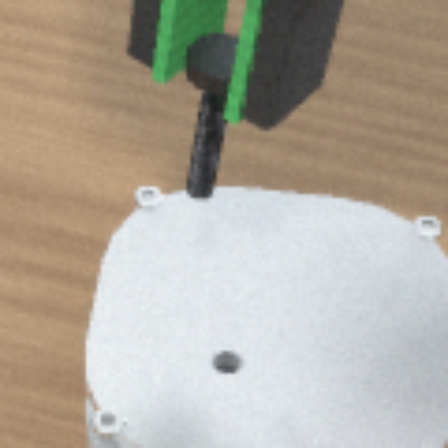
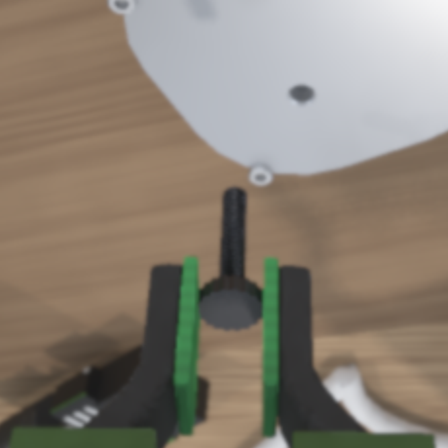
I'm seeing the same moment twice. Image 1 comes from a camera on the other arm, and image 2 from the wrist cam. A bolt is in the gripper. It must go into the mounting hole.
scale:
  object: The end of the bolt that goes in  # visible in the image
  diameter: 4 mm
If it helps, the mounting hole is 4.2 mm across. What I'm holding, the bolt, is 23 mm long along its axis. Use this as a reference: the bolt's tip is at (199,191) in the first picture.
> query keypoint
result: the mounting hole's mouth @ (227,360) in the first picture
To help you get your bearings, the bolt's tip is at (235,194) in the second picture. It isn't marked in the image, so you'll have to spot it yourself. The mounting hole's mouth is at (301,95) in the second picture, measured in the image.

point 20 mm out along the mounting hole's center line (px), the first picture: (238,273)
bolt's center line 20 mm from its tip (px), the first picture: (220,76)
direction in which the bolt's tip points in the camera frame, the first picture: [-0.08, 0.64, 0.77]
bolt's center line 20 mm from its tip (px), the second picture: (231,292)
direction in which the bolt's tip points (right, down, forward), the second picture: [0.01, -0.74, 0.67]
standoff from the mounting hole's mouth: 27.0 mm
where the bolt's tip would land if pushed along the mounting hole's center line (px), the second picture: (245,77)
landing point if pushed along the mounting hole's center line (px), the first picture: (188,314)
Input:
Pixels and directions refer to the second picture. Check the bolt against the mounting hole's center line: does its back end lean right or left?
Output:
right
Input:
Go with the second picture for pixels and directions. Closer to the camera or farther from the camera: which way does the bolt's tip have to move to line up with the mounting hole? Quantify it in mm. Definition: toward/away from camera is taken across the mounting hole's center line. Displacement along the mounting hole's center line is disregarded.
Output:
farther, 3.4 mm
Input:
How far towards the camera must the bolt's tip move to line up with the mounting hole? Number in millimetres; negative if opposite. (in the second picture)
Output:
-3.4
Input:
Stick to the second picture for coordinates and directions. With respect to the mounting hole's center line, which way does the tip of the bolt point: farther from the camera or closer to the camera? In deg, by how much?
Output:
farther, 4°
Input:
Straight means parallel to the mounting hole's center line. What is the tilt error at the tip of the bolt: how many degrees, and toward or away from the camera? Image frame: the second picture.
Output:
4° away from the camera
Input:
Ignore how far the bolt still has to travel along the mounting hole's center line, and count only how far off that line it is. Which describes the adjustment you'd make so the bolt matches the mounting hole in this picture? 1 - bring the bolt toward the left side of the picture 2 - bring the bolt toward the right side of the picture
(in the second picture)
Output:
2
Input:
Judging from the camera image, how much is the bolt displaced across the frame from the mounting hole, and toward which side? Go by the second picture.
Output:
9.9 mm toward the left
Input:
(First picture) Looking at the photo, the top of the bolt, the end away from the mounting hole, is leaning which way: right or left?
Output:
right
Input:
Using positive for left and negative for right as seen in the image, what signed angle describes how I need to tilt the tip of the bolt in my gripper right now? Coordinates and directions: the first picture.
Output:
-4°
